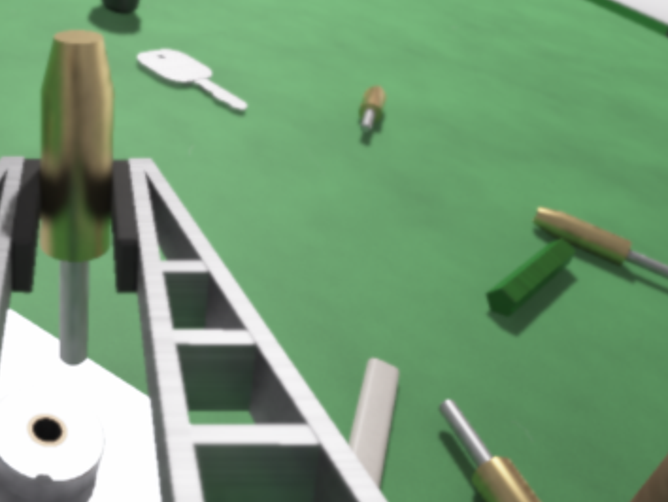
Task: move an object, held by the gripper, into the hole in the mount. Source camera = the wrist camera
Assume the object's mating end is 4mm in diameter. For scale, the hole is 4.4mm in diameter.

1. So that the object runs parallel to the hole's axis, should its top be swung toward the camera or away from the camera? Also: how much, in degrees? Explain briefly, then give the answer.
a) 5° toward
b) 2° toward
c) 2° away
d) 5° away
If it were straight, the object would be seen about 48° from end-on
It's seen about 53° from end-on
Its top leans 53 - 48 = 5° away from the camera, so its bottom points toward the camera
So: a

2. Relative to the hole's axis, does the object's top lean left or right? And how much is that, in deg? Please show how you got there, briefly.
Bottom at (73, 360)
30 mm back along its center line: (76, 159)
If it were straight, that would be at (119, 174)
The difference has a component of 46.1 px left
At about 7.96 px/mm, that's 46.1 / 7.96 = 5.8 mm
Its top leans asin(5.8 / 30) = 11° that way, so its bottom points right
So: 11° left

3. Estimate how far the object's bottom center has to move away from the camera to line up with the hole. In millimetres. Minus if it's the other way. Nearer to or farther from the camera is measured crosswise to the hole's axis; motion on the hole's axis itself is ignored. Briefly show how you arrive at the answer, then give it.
Bottom at (73, 360), hole at (47, 430)
Gap along the axis ≈ 10.6 mm
Pushed straight in, it lands at (58, 417)
Its miss has a component of 15.5 px away from the camera
Scale that way ≈ 5.61 px/mm
Offset = 15.5 / 5.61 = 2.8 mm
So: -2.8
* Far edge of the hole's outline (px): (50, 418)
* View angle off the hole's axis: 44°
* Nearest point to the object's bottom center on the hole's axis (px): (61, 372)
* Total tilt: 12°
